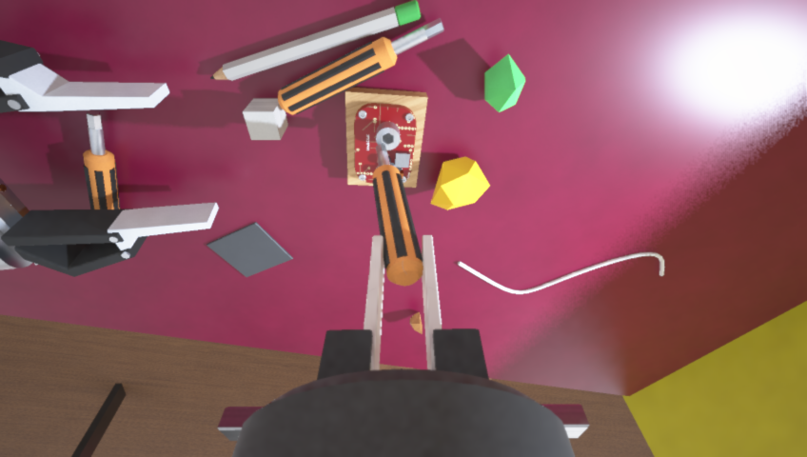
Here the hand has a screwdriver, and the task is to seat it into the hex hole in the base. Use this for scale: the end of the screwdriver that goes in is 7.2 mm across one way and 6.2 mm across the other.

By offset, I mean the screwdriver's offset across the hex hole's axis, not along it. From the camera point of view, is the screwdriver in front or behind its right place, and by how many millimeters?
Behind, 5.0 mm
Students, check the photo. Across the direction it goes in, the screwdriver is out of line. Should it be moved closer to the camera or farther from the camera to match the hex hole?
Closer
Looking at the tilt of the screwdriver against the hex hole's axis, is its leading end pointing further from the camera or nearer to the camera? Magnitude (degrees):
1.5° nearer
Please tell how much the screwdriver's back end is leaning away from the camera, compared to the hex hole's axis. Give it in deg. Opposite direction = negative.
1.5
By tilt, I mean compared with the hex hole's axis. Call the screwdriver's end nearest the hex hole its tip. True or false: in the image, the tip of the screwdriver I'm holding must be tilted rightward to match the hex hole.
True
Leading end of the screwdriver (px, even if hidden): x=380, y=148
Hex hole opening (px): x=388, y=139
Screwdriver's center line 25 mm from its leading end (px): x=384, y=168
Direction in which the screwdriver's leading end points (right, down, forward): [-0.15, -0.67, 0.73]
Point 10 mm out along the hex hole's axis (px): x=388, y=146
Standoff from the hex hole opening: 2.5 mm
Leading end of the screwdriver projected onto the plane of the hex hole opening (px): x=380, y=146
